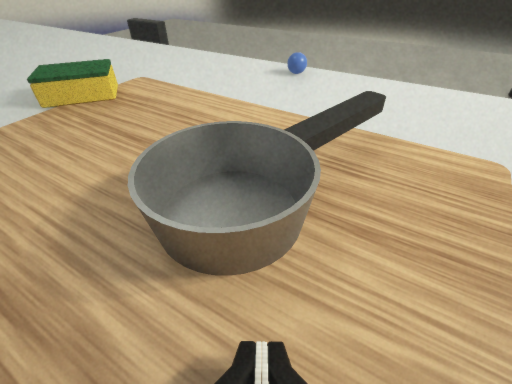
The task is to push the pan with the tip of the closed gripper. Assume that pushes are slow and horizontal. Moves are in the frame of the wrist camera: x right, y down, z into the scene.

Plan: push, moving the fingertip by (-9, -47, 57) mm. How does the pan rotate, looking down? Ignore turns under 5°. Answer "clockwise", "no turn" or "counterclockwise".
no turn

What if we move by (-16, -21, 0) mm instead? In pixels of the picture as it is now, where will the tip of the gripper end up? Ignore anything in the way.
(224, 305)

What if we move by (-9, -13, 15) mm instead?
(242, 310)
